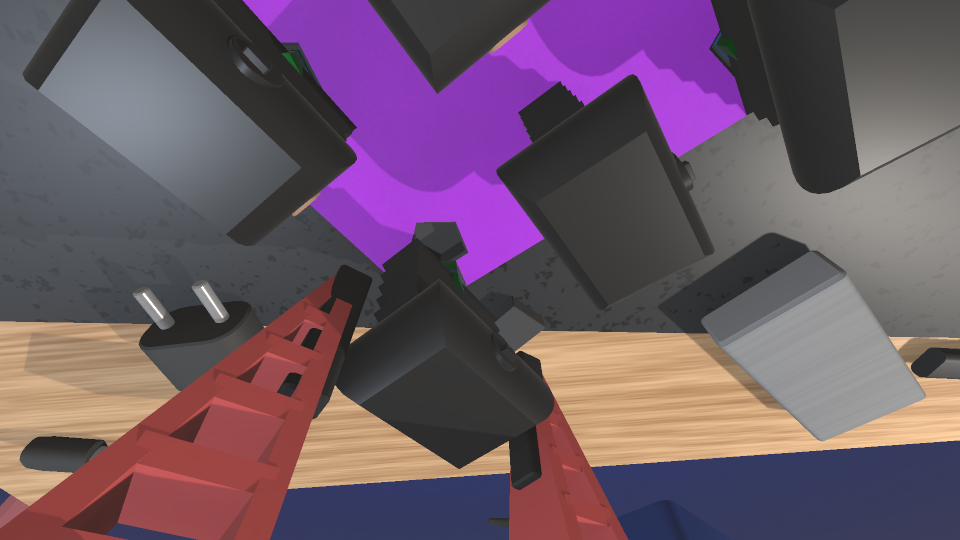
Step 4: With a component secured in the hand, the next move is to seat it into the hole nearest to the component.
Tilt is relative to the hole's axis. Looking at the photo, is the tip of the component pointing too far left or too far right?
It's pointing too far left.
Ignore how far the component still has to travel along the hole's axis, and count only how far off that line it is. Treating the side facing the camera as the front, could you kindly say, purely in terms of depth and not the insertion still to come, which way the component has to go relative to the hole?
Toward the front
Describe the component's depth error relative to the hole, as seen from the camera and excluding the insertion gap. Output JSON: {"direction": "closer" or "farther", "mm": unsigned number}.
{"direction": "farther", "mm": 6}
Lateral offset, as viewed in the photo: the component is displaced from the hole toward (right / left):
Right
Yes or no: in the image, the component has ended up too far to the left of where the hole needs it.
No
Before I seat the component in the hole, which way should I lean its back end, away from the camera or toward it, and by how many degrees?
Away from the camera, by 4 degrees.
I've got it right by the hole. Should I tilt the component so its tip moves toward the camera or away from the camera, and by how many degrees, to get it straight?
Tip toward the camera, 4°
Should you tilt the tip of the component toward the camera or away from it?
toward
